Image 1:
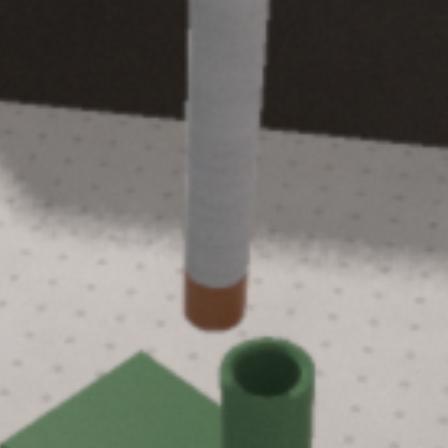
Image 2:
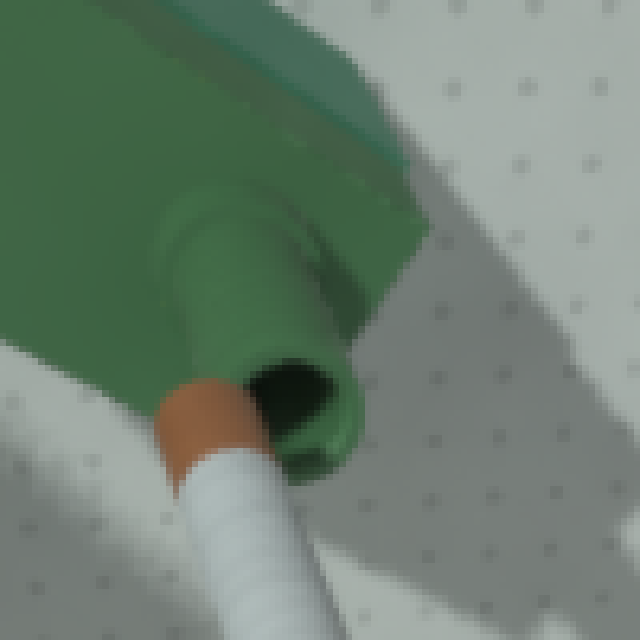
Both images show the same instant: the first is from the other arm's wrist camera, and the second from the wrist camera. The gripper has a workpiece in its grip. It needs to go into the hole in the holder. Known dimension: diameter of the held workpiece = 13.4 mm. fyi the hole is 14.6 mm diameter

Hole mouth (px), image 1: (267, 369)
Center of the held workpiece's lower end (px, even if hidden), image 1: (214, 311)
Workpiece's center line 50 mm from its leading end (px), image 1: (222, 132)
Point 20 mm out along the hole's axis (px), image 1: (268, 296)
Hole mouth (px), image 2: (290, 417)
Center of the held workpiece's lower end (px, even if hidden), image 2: (204, 420)
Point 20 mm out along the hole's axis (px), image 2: (319, 497)
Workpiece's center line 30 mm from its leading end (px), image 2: (263, 577)
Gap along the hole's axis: 9 mm
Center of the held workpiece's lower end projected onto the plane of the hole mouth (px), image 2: (193, 383)
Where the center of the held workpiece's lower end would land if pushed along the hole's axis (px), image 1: (214, 344)
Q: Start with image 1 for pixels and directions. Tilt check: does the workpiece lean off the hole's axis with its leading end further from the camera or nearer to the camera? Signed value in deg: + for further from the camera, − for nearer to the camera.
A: 8.4
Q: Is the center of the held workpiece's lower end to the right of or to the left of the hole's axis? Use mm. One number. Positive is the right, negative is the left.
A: -11
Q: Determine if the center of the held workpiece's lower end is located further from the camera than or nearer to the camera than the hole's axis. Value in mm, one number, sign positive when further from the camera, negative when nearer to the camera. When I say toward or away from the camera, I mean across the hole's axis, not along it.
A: 8
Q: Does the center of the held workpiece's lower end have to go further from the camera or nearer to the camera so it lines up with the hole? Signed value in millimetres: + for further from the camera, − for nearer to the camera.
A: -8
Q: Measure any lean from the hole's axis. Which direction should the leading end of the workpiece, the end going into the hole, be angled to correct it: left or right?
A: right
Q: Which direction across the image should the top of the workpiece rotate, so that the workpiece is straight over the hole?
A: Left
